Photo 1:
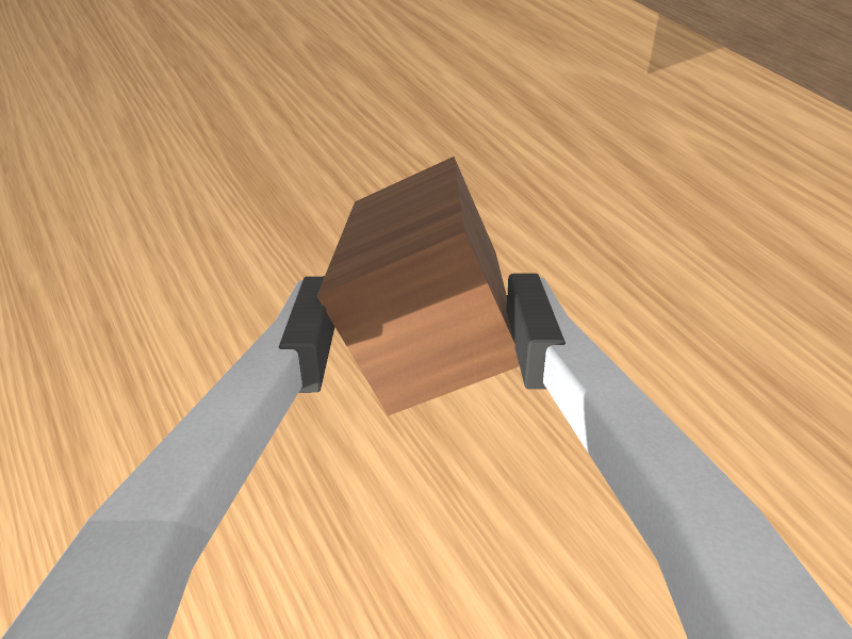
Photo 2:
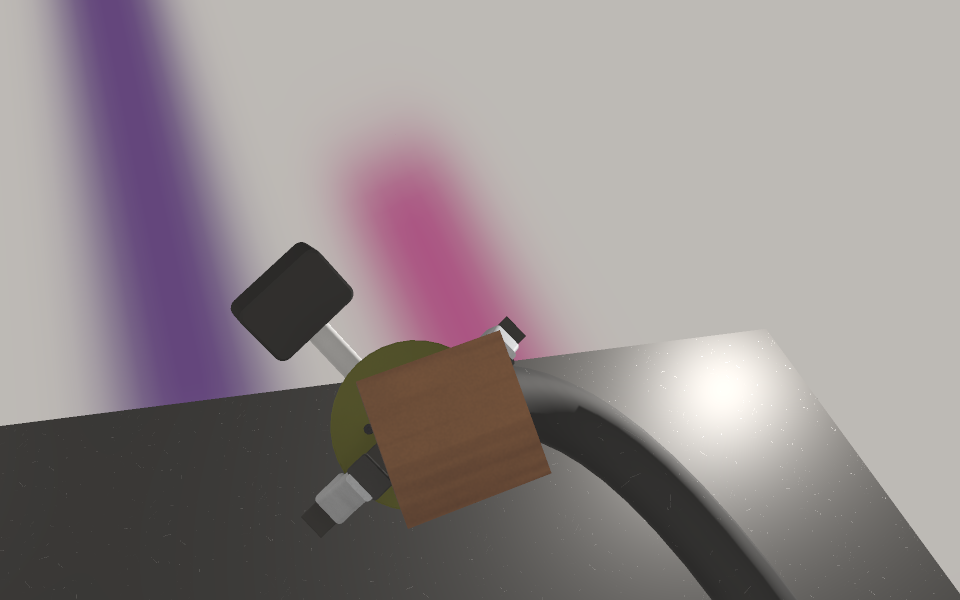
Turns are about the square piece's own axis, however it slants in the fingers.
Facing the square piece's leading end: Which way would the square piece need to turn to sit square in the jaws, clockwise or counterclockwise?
counterclockwise
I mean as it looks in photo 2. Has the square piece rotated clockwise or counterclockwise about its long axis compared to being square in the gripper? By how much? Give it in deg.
clockwise, 24 deg
